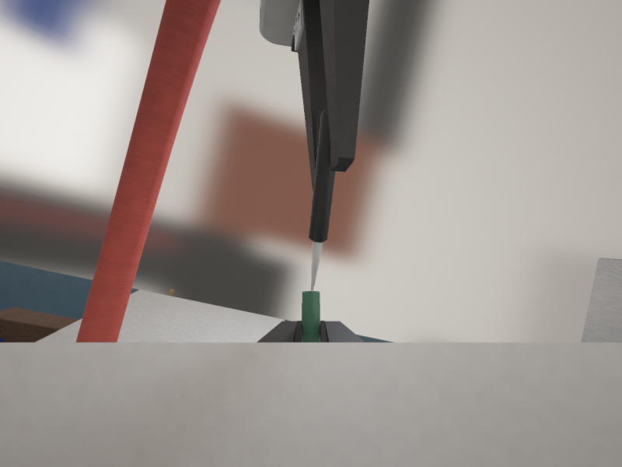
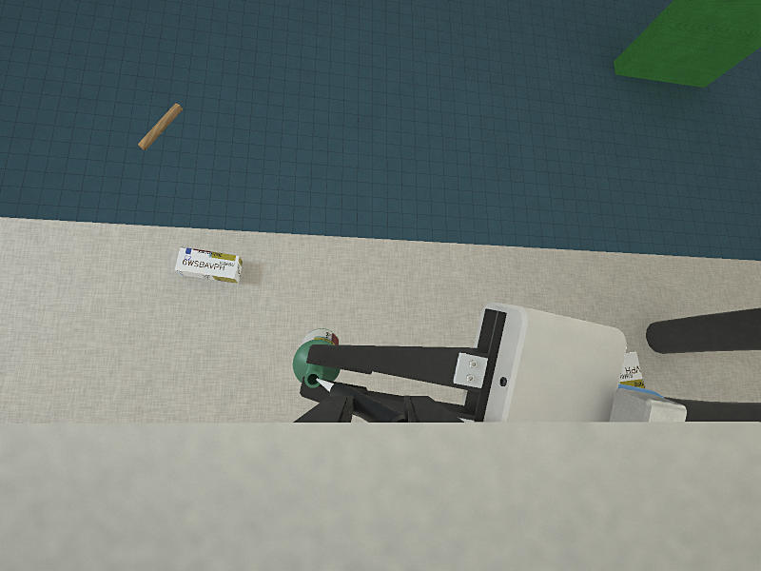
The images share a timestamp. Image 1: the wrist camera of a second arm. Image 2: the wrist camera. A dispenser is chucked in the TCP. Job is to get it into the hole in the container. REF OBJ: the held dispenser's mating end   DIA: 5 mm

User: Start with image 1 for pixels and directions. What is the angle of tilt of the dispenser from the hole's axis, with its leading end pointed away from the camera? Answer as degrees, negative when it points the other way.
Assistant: 23.0
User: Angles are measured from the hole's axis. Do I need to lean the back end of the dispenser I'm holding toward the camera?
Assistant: No.
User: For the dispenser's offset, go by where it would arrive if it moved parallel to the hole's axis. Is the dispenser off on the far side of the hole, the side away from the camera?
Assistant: No
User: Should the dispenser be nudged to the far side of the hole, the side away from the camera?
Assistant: Yes
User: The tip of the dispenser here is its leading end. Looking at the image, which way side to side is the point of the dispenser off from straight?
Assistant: Left
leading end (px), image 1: (312, 291)
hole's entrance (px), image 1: (311, 291)
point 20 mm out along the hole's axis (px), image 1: (311, 248)
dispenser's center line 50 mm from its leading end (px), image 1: (324, 183)
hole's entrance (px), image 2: (313, 379)
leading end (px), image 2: (317, 379)
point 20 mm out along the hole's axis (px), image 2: (310, 390)
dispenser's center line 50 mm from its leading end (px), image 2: (363, 406)
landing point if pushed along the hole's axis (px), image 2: (317, 379)
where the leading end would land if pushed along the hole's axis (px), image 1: (312, 292)
